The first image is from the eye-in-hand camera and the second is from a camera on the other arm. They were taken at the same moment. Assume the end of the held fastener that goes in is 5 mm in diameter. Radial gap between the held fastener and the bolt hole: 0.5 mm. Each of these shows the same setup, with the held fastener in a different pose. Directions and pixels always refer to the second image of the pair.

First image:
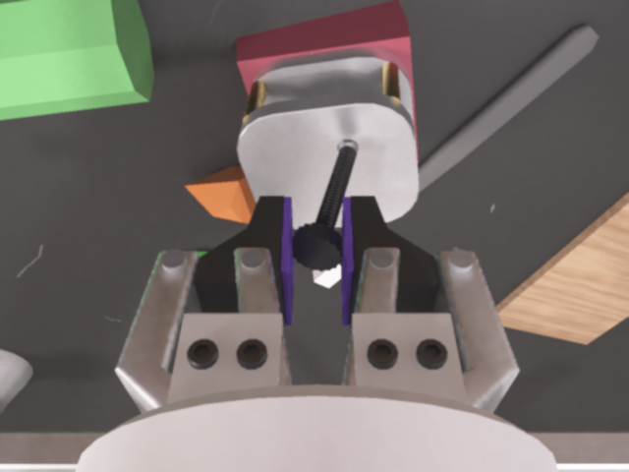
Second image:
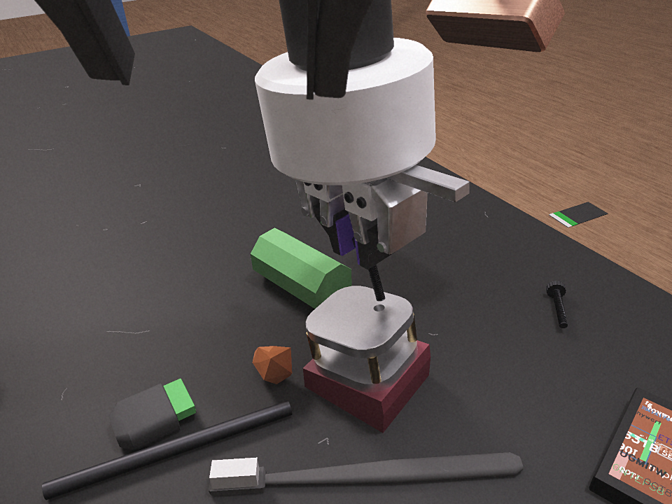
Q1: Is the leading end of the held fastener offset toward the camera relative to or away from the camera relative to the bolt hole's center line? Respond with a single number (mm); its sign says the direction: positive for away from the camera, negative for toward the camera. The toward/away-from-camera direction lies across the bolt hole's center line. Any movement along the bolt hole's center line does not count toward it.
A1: 1
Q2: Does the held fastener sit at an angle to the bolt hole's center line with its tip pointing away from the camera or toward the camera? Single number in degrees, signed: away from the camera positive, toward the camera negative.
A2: -8
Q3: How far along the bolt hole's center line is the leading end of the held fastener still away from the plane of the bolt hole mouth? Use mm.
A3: 4 mm

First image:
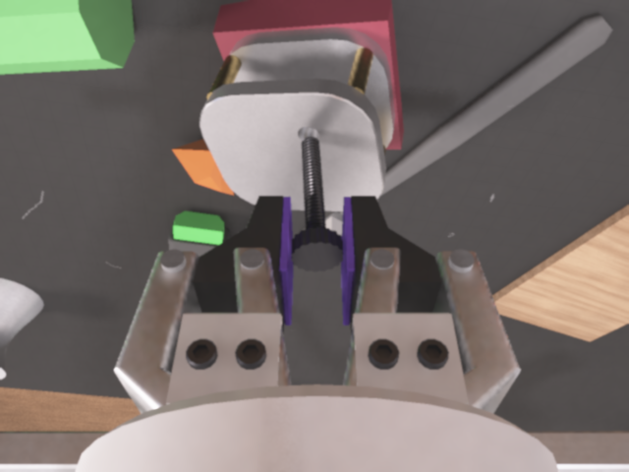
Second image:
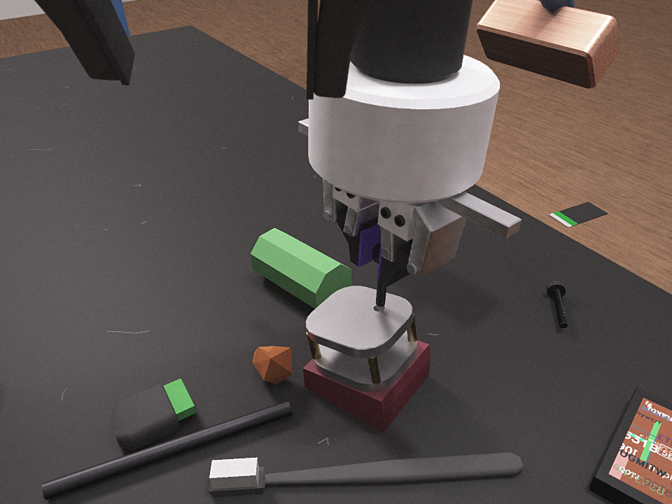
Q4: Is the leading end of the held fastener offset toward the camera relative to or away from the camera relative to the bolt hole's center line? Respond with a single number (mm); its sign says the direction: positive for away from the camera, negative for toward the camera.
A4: -1
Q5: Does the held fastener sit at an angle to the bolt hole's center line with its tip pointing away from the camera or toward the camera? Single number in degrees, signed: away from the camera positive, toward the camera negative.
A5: 11
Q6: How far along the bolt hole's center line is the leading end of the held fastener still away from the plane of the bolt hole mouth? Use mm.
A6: 3 mm
